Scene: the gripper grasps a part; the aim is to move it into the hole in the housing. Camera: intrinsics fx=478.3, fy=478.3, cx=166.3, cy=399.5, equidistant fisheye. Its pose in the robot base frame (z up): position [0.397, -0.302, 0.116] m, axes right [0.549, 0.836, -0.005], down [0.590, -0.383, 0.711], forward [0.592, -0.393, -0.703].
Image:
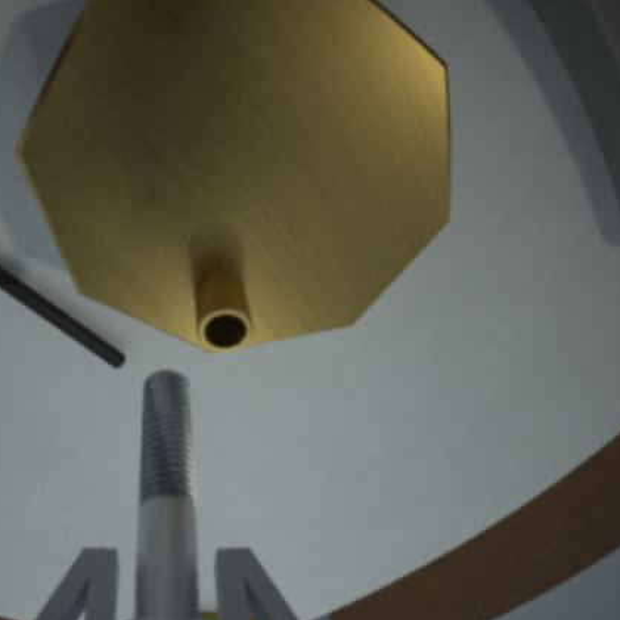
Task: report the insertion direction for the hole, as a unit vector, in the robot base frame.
[0.00, 0.00, -1.00]
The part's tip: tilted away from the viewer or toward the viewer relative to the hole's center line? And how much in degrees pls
0°
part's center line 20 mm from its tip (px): (166, 484)
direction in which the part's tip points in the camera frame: [0.00, -0.71, 0.71]
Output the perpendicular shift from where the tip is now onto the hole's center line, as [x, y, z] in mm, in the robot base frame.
[5.2, 9.7, 0.0]
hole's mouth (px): (225, 331)
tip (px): (166, 385)
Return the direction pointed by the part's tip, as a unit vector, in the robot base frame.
[0.00, -0.01, -1.00]
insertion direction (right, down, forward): [0.01, -0.71, 0.70]
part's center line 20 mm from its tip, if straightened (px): (166, 485)
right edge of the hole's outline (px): (247, 330)
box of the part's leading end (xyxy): [144, 368, 189, 402]
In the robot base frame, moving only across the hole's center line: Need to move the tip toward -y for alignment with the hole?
no
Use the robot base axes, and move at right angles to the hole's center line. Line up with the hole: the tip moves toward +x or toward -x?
+x
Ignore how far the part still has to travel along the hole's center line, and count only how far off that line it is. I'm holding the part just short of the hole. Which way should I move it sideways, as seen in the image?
Right.
